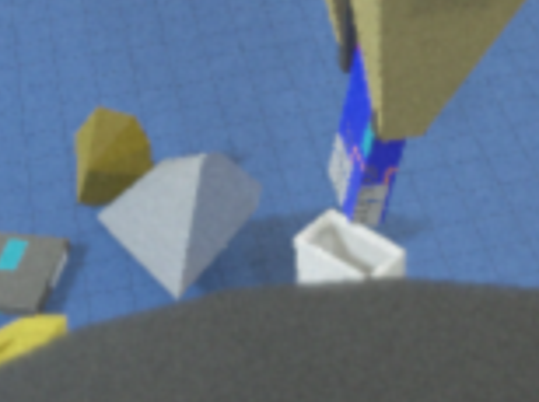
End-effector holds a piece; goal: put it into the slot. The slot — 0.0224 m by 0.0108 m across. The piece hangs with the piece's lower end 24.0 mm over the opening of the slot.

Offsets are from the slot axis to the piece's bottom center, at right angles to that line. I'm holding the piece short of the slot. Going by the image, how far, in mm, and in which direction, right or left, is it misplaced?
1.9 mm, right
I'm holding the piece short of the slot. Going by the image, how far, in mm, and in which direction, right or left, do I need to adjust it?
1.9 mm, left
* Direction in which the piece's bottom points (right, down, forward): [-0.20, 0.66, 0.72]
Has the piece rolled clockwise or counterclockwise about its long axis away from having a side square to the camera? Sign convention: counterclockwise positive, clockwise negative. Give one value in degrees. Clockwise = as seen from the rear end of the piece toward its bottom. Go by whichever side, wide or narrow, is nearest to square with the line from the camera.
+25.1
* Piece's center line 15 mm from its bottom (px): [366, 155]
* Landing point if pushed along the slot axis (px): [357, 262]
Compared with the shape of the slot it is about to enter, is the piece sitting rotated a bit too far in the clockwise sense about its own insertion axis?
Yes
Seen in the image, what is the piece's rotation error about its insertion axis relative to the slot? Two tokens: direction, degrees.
clockwise 34.4
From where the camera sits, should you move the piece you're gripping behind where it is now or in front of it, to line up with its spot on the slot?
Behind
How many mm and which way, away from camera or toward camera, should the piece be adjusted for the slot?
6.8 mm away from the camera.
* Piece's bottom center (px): [355, 198]
